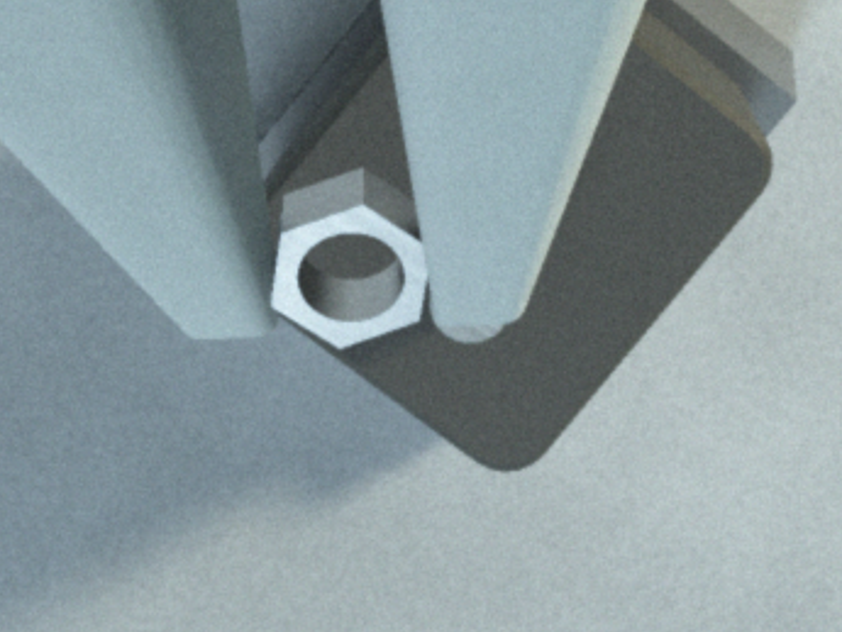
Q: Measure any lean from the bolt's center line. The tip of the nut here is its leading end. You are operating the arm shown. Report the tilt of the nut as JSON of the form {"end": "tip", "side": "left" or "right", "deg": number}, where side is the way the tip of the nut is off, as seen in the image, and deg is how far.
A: {"end": "tip", "side": "left", "deg": 4}
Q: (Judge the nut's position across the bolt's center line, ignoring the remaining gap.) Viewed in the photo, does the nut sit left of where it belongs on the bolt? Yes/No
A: Yes
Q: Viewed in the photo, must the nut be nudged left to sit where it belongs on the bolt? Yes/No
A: No
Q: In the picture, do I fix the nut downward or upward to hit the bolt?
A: Fix it downward in the picture.
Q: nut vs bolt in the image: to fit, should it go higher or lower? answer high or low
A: low
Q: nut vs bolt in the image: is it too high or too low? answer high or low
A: high
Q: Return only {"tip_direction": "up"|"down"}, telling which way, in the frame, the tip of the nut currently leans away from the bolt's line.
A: {"tip_direction": "up"}
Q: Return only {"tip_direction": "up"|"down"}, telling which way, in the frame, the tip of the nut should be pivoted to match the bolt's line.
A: {"tip_direction": "down"}
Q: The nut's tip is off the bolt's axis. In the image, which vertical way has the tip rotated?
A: Up
